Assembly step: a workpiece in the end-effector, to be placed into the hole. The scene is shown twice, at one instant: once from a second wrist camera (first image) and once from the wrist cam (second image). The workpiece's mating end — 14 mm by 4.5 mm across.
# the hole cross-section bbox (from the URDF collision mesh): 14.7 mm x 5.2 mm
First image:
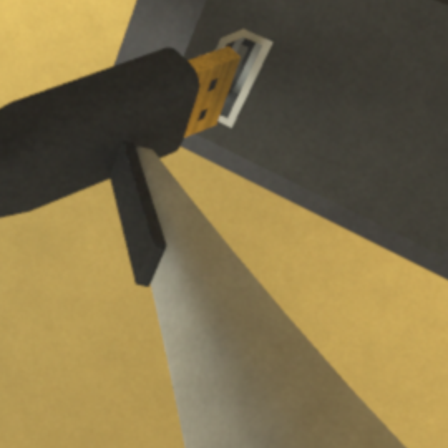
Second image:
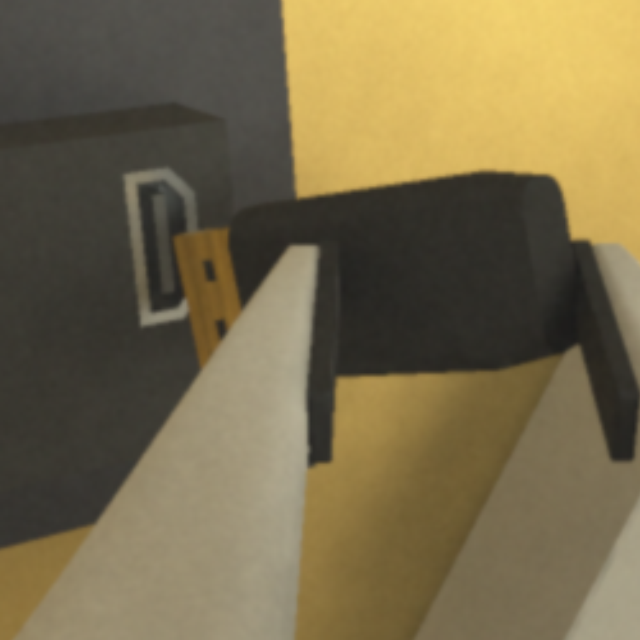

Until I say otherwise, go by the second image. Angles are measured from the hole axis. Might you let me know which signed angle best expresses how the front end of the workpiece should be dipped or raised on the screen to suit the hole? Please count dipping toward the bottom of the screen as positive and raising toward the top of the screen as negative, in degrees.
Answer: -13°
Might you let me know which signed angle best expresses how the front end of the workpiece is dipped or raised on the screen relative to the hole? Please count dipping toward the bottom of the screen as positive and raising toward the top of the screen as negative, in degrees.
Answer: +13°
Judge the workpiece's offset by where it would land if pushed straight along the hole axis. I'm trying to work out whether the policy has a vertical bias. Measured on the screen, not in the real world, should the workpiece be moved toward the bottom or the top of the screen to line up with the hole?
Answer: Top
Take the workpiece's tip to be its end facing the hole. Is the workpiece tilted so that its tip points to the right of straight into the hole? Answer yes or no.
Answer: no
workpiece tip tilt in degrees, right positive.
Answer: -28
